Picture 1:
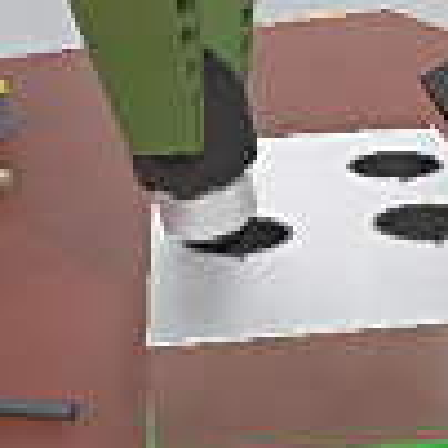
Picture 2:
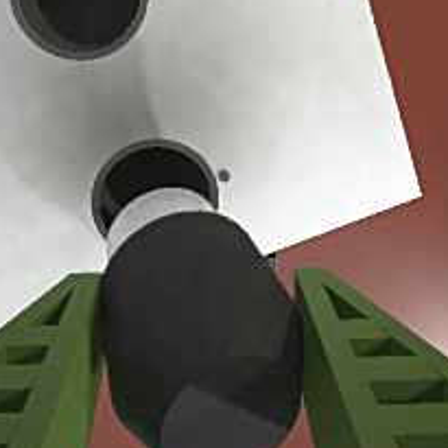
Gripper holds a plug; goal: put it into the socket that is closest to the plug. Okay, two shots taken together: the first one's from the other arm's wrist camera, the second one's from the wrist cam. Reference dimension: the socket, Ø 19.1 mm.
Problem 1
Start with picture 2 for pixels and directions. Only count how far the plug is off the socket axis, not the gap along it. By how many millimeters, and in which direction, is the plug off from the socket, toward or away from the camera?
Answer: 4.6 mm away from the camera
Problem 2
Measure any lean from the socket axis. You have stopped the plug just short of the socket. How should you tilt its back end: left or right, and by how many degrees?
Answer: Left, 10°
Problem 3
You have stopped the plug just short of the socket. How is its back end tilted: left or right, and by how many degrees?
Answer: Right, 10°
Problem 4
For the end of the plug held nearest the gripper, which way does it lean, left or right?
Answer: right
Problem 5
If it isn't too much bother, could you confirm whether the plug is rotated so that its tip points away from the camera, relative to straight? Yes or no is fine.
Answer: No
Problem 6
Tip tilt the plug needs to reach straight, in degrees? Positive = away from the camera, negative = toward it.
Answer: +7°
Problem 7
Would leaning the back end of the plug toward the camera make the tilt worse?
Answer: No
